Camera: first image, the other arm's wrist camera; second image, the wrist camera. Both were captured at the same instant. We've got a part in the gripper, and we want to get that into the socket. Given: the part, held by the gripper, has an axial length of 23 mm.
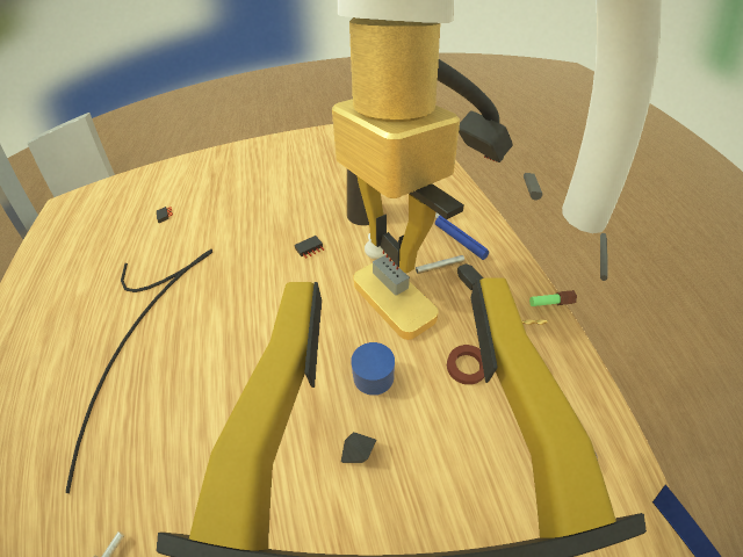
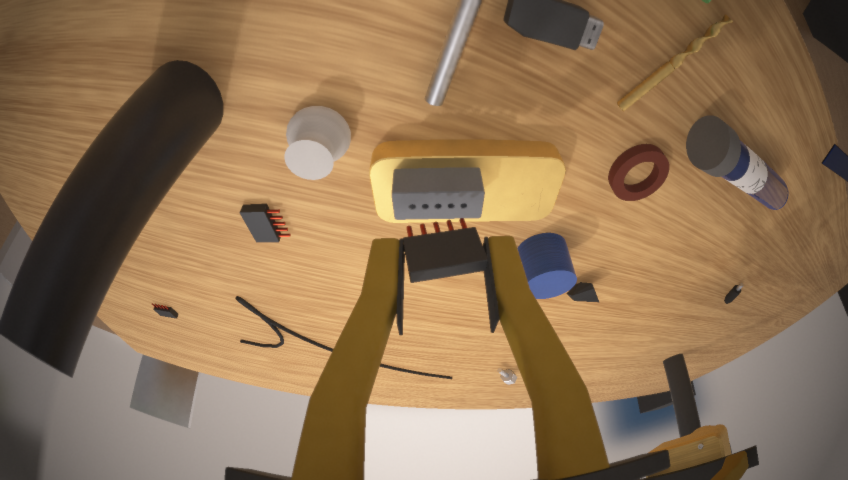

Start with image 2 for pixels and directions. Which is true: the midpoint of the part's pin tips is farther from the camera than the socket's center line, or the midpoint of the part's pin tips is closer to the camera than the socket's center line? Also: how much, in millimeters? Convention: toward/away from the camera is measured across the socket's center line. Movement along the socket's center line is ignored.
closer, 0.5 mm
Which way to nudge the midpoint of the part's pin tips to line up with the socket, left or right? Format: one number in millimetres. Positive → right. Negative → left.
1.3
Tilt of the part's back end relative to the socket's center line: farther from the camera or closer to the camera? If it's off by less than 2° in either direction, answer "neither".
closer
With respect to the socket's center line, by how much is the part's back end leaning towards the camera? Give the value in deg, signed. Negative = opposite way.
4
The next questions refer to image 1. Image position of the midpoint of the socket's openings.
x=390, y=269
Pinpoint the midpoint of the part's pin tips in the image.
x=390, y=260
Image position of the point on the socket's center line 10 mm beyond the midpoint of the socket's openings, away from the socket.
x=390, y=261
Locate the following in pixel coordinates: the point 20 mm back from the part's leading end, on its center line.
x=394, y=245
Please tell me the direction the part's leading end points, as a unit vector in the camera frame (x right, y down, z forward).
[-0.14, 0.59, 0.79]
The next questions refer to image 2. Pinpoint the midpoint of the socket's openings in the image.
x=438, y=206
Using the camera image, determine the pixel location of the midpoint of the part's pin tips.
x=435, y=223
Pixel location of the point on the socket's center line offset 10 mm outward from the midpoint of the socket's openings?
x=439, y=225
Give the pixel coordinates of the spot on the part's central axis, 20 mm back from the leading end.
x=447, y=264
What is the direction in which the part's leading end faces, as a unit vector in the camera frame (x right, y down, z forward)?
[-0.17, -0.73, 0.67]
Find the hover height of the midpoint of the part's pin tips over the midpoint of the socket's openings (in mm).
9.2 mm
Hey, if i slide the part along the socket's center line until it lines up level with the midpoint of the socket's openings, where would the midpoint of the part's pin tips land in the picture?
x=434, y=205
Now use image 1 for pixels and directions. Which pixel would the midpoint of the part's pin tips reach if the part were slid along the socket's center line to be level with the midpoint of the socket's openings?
x=390, y=268
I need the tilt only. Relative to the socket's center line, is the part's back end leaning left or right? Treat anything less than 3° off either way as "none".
right
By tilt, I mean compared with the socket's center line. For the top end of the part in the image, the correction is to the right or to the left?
left
